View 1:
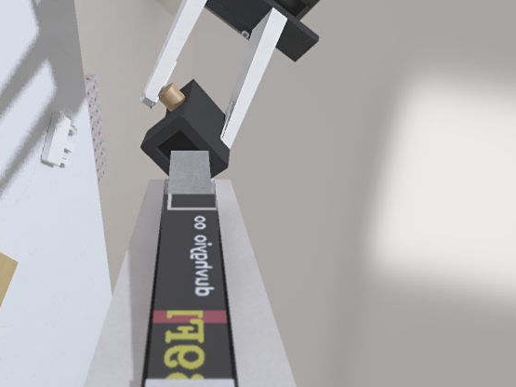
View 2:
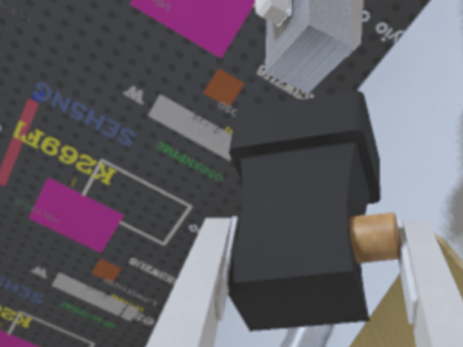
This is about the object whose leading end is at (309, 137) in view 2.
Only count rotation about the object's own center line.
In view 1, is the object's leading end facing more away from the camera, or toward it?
Toward
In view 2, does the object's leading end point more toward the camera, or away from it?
Away
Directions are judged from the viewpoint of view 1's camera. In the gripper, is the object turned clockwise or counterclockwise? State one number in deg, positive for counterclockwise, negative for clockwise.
-14
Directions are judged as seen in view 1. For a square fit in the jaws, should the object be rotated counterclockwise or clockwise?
Counterclockwise
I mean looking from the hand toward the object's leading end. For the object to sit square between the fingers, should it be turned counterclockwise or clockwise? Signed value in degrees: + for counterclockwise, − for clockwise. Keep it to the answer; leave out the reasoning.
-14
